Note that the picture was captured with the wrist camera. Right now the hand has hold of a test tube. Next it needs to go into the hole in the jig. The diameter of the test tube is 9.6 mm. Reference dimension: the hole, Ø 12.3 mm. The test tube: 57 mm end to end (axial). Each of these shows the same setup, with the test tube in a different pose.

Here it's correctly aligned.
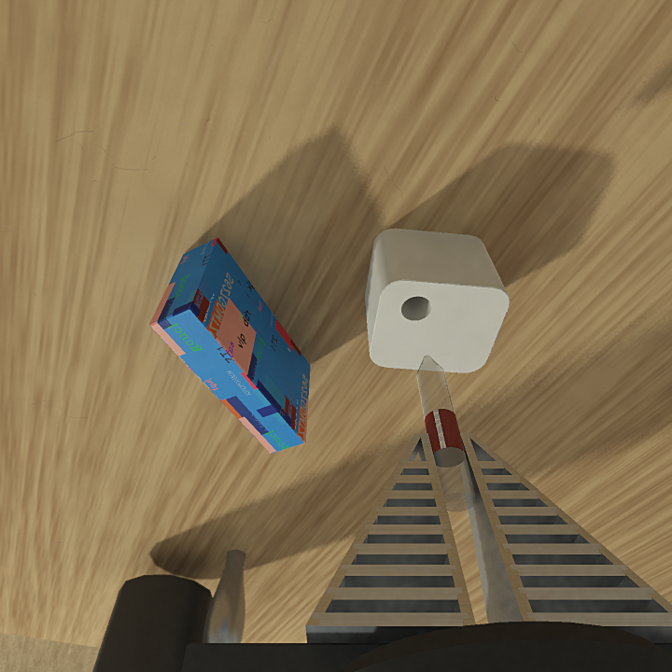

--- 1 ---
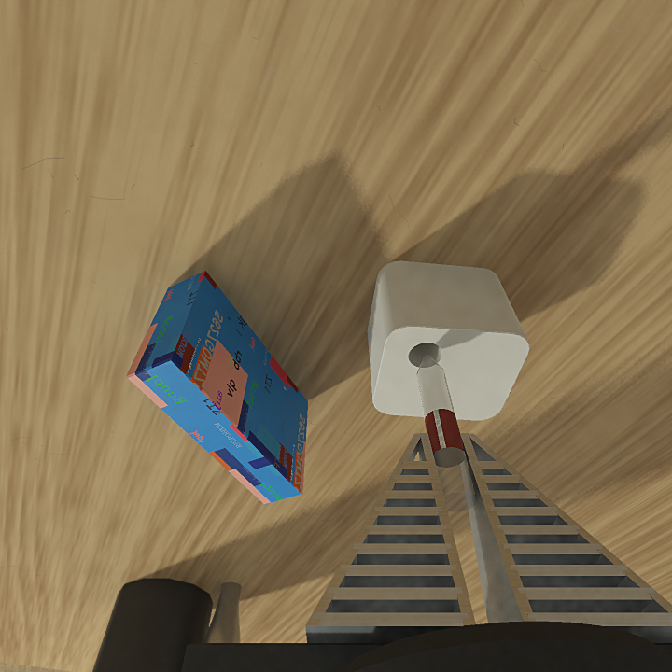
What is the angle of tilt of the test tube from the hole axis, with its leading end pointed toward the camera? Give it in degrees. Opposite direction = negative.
0
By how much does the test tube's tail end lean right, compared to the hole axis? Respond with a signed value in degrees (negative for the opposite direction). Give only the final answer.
0
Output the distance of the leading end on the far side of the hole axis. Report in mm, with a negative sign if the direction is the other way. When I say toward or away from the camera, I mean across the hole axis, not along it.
-1
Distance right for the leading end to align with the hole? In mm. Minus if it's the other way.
0

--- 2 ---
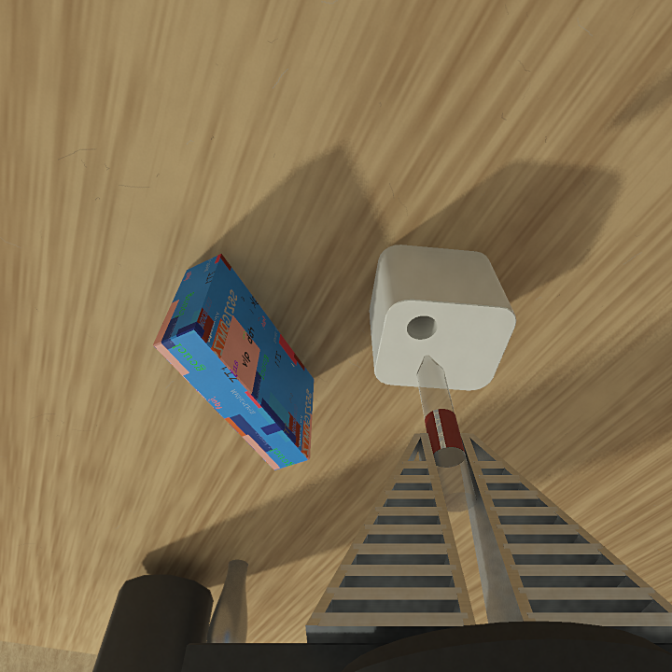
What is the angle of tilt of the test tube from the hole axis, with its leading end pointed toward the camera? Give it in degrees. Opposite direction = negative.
0
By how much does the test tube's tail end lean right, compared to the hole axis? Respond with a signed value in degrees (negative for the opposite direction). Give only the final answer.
0
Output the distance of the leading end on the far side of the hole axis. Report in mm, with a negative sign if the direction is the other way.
-5
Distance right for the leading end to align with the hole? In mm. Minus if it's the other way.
1

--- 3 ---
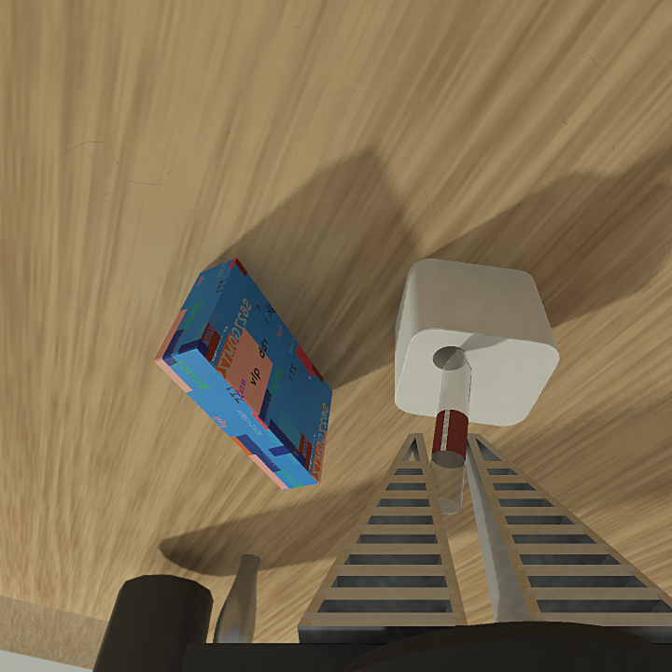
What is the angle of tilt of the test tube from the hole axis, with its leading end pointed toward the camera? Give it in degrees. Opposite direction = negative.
2
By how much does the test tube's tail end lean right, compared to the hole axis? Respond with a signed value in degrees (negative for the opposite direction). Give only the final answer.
-10
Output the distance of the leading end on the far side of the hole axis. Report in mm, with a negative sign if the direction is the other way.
-3
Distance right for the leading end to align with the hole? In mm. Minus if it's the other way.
-3

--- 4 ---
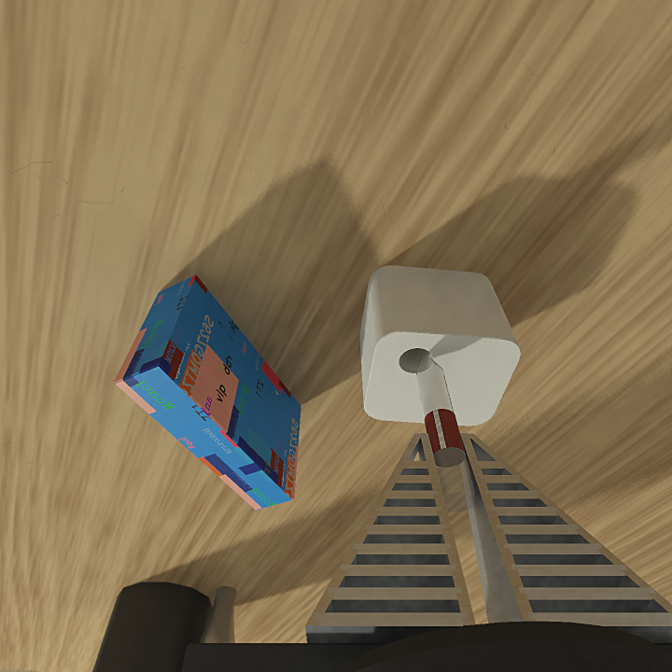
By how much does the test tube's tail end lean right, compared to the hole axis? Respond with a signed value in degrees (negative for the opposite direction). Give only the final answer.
0
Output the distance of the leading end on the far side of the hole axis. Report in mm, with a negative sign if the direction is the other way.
-1
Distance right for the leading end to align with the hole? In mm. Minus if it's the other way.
-4

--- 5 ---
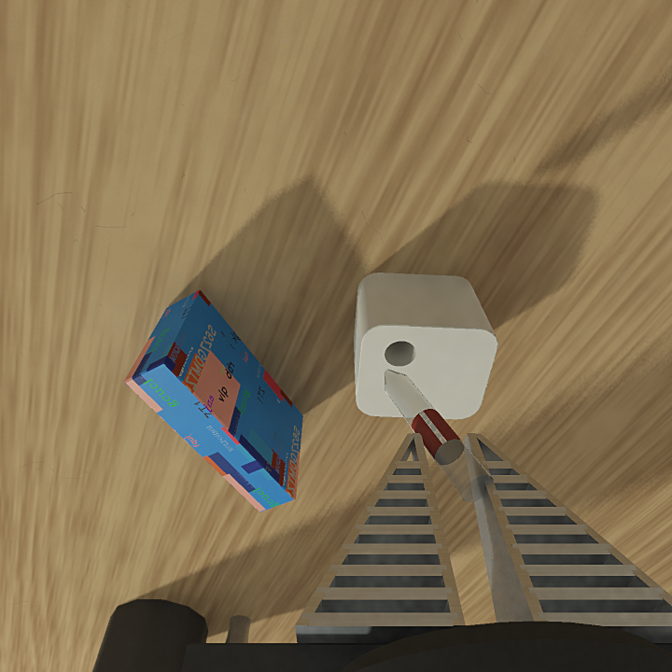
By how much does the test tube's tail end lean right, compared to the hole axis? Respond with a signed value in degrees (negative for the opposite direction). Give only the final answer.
20
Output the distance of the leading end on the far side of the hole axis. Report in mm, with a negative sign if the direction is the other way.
-3
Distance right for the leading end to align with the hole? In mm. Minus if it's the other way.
6

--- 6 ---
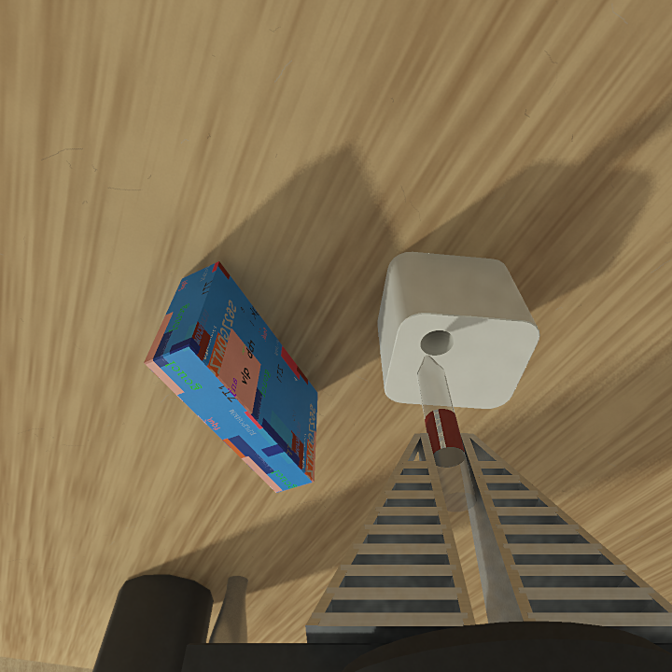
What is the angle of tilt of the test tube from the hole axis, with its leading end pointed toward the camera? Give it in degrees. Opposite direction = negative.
0
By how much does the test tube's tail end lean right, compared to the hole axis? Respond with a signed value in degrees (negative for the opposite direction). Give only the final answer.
0
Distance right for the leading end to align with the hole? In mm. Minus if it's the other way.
5

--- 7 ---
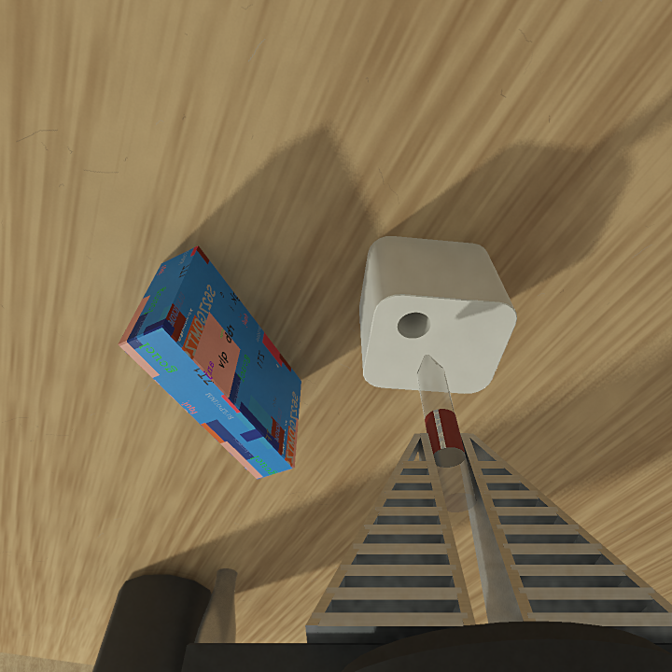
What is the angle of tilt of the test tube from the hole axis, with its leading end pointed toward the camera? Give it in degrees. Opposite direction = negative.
1
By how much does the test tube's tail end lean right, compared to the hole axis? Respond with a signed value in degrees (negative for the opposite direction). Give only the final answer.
0
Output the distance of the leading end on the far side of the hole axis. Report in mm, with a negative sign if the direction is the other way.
6
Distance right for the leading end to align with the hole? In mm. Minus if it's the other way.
-2
